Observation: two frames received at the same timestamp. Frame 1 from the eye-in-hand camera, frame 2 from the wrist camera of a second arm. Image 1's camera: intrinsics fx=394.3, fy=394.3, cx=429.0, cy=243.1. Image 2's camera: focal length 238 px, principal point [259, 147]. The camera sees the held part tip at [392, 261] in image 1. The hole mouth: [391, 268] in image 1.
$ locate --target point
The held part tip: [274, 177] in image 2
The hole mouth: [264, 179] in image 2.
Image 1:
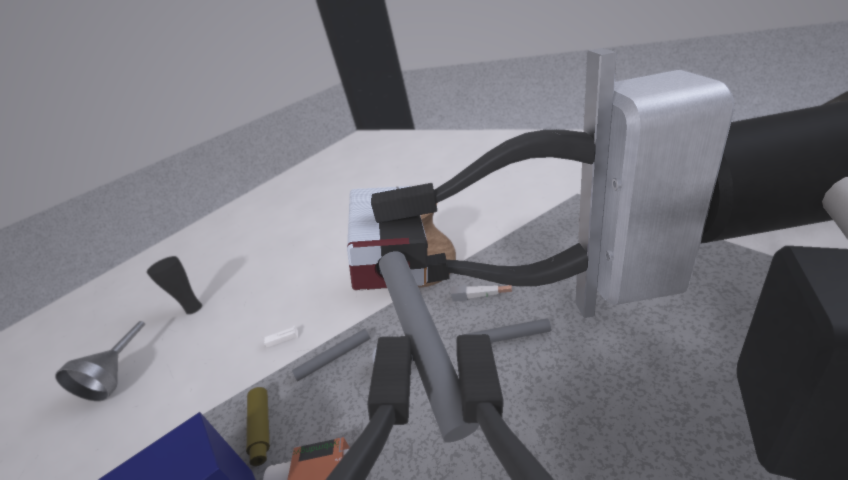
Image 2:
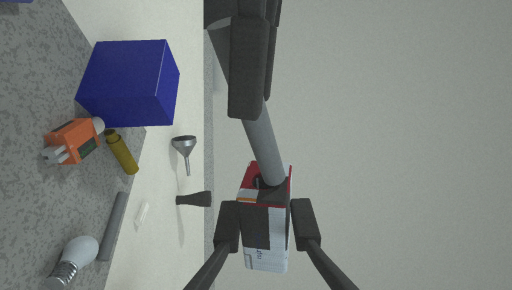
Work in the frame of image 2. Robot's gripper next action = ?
Swing the held part's tail end 11.7° to the right and 10.1° away from the viewer, pivoting on its tip. Shift the held part 4.9 mm to the left and 1.0 mm away from the viewer. Then slide it straight in.
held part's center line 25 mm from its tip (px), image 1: [411, 310]
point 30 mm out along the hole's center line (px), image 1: [397, 320]
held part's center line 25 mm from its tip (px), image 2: [261, 136]
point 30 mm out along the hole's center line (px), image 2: [261, 123]
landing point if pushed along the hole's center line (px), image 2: [274, 180]
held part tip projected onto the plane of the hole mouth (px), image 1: [391, 258]

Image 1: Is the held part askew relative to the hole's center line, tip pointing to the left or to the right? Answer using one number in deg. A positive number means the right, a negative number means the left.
-11.2
